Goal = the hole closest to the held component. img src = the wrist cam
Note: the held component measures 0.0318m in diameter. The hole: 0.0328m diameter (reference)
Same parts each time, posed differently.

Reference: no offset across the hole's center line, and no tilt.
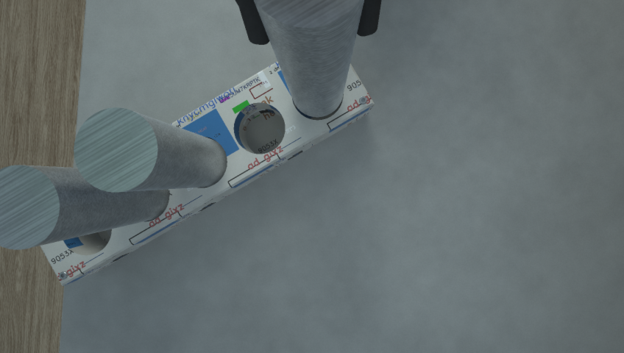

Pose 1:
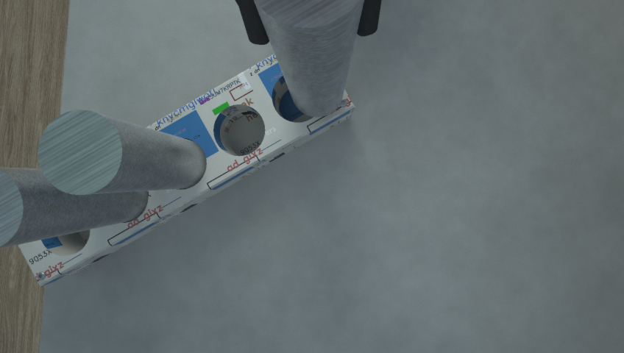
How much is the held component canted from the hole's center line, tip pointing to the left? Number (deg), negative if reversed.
0
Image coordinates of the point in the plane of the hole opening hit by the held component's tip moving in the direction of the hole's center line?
(317, 93)
